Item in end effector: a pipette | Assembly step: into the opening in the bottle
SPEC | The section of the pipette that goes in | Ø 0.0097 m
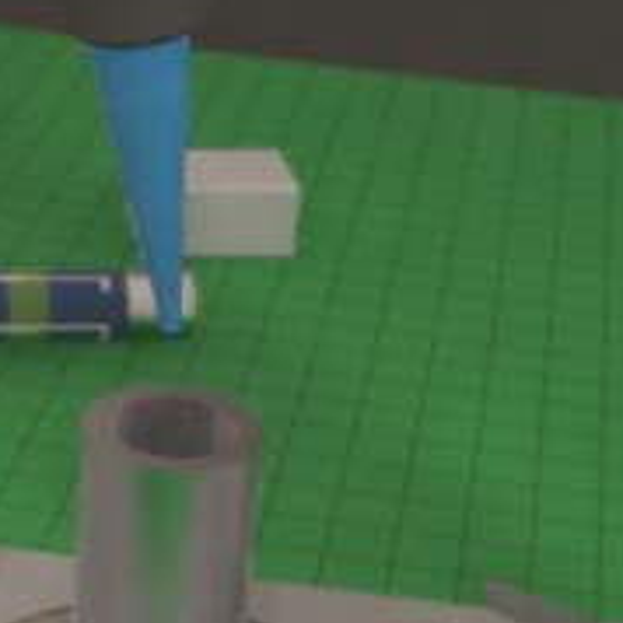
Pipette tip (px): (171, 328)
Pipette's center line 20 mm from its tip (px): (150, 145)
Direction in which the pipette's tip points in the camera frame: [0.10, 0.82, 0.57]
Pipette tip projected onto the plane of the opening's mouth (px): (164, 427)

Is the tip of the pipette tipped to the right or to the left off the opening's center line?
Right

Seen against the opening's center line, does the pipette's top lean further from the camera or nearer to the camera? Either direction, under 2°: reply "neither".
Nearer

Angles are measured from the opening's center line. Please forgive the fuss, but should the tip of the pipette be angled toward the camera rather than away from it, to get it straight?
Yes
